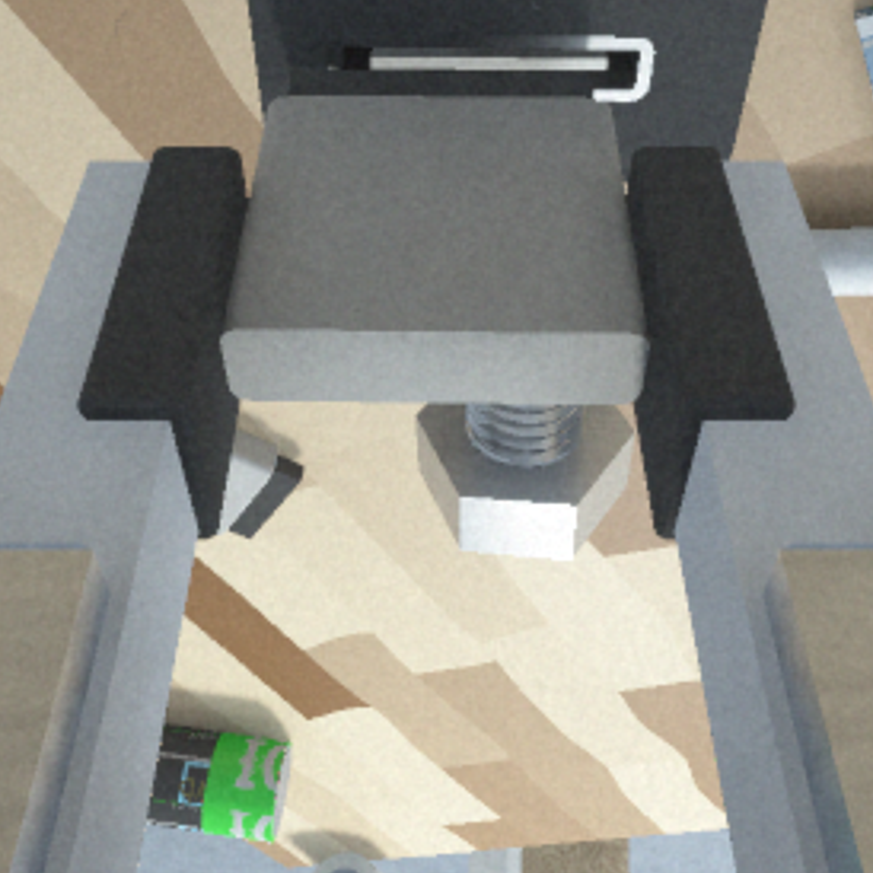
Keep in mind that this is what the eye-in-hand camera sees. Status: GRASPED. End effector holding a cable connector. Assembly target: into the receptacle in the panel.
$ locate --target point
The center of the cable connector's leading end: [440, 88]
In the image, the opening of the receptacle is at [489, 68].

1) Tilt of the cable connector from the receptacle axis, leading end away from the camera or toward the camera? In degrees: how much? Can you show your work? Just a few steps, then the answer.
Leading end at [440, 88]
30 mm back along its center line: [435, 338]
If it were straight, that would be at [434, 332]
The difference has a component of 5.5 px away from the camera
At about 10.07 px/mm, that's 5.5 / 10.07 = 0.5 mm
Its tail end leans asin(0.5 / 30) = 1° that way, so its leading end points toward the camera
Final answer: 1 degree toward
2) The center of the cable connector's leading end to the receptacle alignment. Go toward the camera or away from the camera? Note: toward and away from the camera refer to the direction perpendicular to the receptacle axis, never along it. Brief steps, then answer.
Leading end at [440, 88], receptacle at [489, 68]
Gap along the axis ≈ 1.8 mm
Pushed straight in, it lands at [440, 77]
Its miss has a component of 8.4 px away from the camera
Scale that way ≈ 9.66 px/mm
Offset = 8.4 / 9.66 = 0.9 mm
Final answer: toward
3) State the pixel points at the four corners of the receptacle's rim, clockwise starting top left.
[338, 46], [641, 48], [635, 90], [341, 87]
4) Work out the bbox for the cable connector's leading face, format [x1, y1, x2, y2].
[290, 68, 591, 108]
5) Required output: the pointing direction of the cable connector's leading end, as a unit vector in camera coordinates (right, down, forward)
[0.01, -0.71, 0.70]
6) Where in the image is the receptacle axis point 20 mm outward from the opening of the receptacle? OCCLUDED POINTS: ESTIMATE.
[494, 212]
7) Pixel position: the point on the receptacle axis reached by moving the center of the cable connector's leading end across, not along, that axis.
[489, 79]
